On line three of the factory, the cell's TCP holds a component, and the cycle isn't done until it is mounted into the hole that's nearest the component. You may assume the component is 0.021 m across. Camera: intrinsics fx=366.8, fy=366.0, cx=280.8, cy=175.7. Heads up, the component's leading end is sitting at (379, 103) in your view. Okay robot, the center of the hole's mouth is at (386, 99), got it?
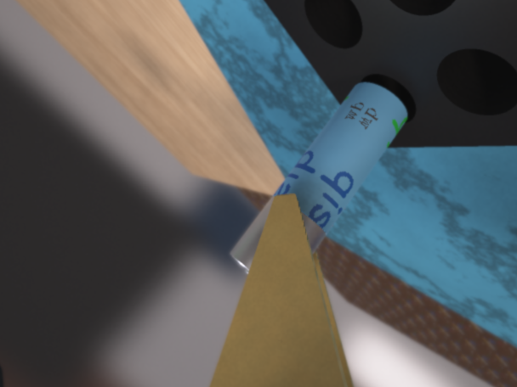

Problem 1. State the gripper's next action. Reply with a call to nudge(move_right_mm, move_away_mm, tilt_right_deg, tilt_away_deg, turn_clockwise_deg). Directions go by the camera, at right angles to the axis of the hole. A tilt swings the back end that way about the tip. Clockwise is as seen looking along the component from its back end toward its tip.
nudge(0.9, 0.0, -4, -6, 0)

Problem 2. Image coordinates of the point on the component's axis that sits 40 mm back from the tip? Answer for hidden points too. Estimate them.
(312, 196)

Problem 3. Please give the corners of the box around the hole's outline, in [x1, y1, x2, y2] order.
[359, 74, 415, 123]

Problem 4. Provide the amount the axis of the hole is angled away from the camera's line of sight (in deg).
54°

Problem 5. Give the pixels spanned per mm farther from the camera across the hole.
1.8

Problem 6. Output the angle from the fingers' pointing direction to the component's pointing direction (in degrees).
39°

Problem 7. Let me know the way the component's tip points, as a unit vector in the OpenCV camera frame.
[0.59, -0.78, 0.19]

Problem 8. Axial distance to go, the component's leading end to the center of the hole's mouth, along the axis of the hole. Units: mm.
3 mm

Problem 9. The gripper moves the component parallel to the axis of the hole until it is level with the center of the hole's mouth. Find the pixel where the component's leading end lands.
(384, 98)
